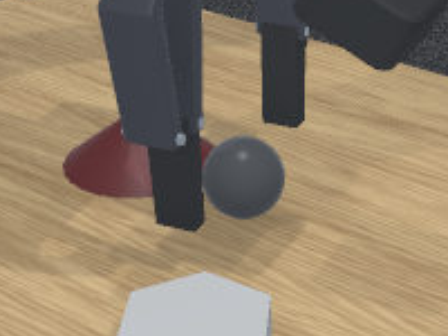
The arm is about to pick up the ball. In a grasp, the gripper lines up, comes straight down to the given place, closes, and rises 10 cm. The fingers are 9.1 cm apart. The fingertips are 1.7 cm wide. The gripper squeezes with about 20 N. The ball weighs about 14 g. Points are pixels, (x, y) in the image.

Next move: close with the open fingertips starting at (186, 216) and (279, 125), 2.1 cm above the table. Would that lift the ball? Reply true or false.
true
